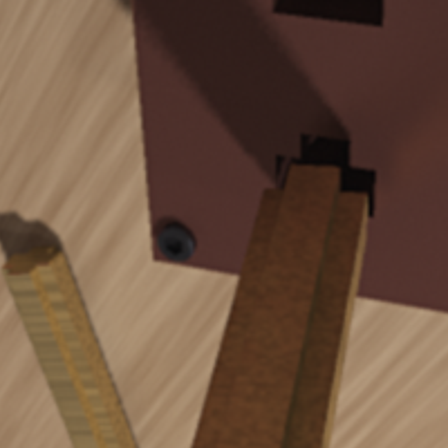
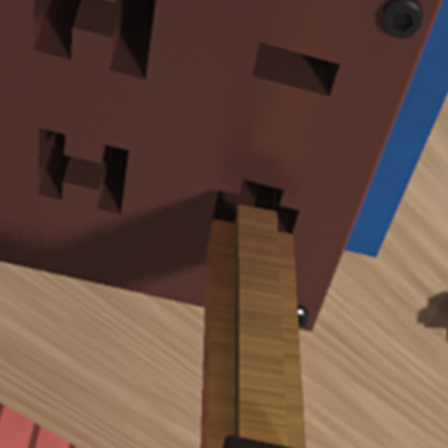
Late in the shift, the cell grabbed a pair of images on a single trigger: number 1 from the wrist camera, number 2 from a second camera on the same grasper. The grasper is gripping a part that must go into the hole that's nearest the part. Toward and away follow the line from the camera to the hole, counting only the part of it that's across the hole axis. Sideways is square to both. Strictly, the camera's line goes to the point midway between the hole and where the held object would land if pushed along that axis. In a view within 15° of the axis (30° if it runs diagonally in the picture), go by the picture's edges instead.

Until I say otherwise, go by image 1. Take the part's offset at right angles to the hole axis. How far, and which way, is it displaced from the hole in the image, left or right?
0.9 mm right
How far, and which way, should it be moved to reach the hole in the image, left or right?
0.9 mm left
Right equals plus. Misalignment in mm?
0.9 mm
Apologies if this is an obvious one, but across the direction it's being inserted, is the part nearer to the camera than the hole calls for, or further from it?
nearer
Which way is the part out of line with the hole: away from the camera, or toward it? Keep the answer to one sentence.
It is out of line toward the camera.
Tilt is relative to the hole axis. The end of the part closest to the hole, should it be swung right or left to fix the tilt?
It should be swung right.
